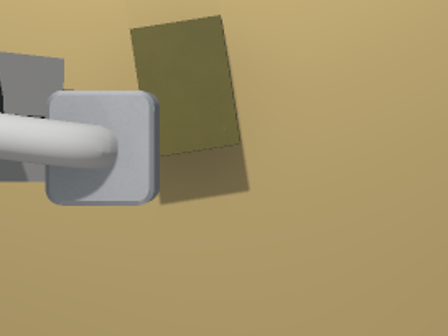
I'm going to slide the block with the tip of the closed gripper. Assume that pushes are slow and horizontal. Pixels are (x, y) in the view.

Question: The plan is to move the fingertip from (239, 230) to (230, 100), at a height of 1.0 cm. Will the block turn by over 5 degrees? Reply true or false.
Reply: true
